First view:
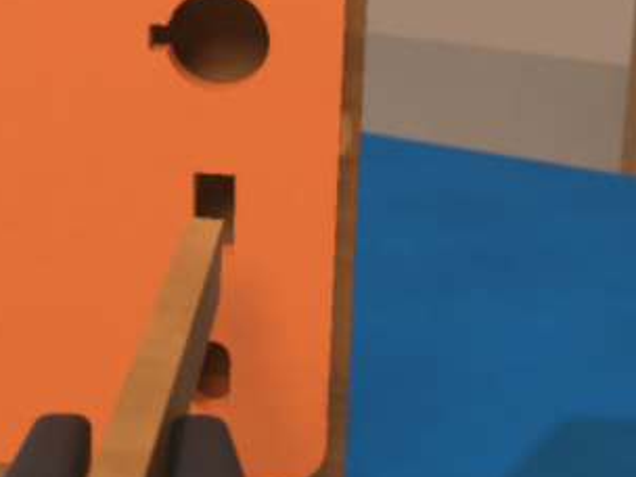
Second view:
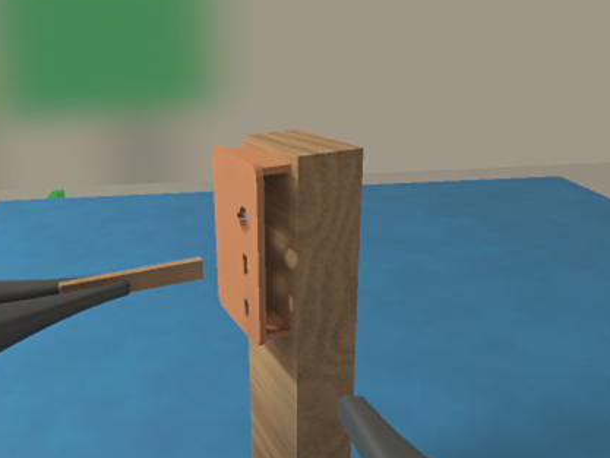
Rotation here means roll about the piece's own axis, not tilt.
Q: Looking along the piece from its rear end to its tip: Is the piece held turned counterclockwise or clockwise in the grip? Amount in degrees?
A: clockwise, 1°
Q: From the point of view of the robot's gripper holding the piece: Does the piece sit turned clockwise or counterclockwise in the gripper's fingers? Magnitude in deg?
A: clockwise, 1°
